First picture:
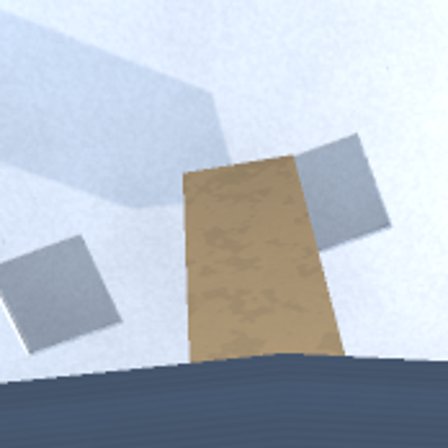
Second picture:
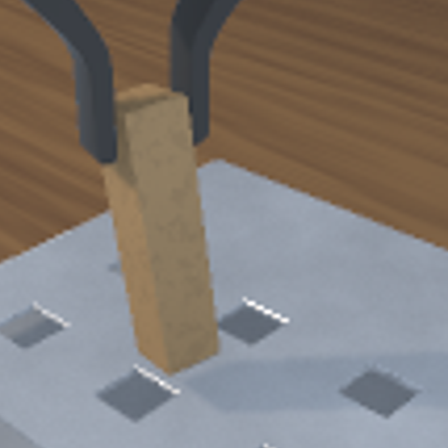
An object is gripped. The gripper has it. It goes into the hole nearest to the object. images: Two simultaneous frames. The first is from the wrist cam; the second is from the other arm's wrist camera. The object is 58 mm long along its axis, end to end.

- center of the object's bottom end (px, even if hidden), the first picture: (246, 210)
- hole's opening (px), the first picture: (324, 199)
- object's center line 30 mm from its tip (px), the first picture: (266, 343)
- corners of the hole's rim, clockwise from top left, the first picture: (257, 171), (355, 135), (390, 226), (294, 260)
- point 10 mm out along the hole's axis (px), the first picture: (328, 225)
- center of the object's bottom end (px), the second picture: (179, 354)
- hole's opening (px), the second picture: (136, 393)
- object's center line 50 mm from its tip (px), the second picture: (144, 140)
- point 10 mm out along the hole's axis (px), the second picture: (134, 359)
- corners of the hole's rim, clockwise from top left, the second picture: (93, 394), (137, 367), (178, 393), (134, 421)
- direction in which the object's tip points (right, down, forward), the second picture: [0.15, 0.80, 0.58]
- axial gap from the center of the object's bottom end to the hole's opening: 9.3 mm
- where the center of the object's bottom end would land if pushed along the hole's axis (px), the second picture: (179, 386)
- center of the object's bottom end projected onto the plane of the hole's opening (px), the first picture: (247, 186)
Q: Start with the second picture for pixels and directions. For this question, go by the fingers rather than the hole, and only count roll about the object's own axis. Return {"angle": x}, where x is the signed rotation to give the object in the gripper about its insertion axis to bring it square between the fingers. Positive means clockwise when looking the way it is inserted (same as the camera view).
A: {"angle": 7}
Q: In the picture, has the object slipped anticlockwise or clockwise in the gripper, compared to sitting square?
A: anticlockwise
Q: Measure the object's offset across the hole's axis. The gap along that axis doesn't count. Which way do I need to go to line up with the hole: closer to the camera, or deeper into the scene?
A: Closer to the camera.
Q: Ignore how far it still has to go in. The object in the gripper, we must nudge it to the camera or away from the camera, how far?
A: To the camera, 2.2 mm.
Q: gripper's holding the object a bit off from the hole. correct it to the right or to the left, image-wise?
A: to the left
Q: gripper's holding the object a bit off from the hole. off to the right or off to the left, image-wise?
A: to the right
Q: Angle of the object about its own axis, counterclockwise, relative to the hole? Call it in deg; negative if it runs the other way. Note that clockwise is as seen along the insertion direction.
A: -12
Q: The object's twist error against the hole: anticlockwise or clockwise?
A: The twist error is clockwise.
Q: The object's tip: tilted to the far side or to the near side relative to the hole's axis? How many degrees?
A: near side, 5 degrees
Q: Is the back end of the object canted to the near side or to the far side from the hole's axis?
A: far side
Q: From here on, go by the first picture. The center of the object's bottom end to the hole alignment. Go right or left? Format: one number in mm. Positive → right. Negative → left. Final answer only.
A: 10.2
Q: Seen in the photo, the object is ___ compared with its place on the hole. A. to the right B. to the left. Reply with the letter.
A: B
